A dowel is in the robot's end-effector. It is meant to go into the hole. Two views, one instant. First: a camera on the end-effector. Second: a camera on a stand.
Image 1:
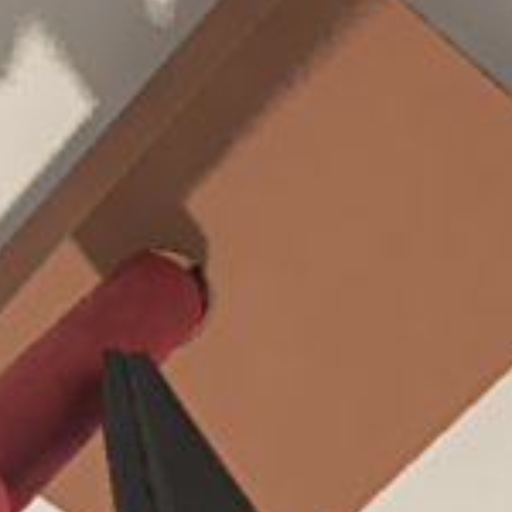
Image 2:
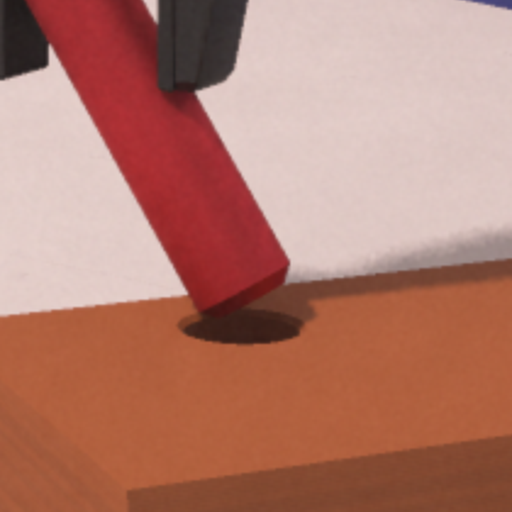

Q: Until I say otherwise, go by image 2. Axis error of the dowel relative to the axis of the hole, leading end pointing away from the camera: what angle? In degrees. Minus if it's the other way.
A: -13
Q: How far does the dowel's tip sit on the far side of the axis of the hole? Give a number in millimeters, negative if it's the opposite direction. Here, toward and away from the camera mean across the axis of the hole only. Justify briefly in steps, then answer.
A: Image 2: leading end at (251, 300), hole at (241, 326)
Image 1: leading end at (162, 291), hole at (158, 300)
Let g be the gap along the axis, d the offset away from image 2's camera, and s the offset to the right in image 2
s ≈ 1.2 mm
In image 2 it looks 2.9 mm out along the axis: 0.96 g + 0.28 d = 2.9
In image 1 it looks -1.0 mm out along the axis: 0.46 g - 0.87 d - 0.16 s = -1.0
Solving: g = 2.4 mm, d = 2.2 mm
So: +2.2
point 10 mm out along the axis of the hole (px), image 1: (168, 338)
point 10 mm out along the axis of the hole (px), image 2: (241, 240)
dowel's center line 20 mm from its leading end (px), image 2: (167, 148)
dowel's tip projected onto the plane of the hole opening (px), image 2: (251, 320)
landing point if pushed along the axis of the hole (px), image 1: (160, 283)
